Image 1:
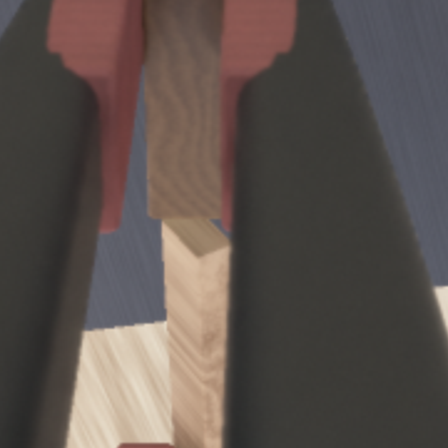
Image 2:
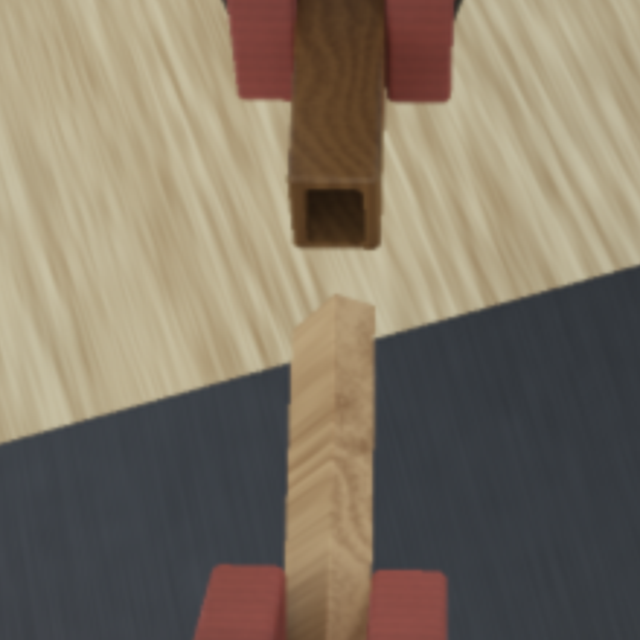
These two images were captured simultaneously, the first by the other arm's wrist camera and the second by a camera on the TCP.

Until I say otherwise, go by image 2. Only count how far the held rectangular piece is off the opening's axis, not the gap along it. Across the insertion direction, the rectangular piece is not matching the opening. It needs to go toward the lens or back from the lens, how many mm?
Toward the lens, 4 mm.

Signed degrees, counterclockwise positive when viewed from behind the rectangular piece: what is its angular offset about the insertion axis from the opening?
-31

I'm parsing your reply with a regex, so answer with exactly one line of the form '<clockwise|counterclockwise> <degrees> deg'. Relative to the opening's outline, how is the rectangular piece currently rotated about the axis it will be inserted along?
clockwise 31 deg
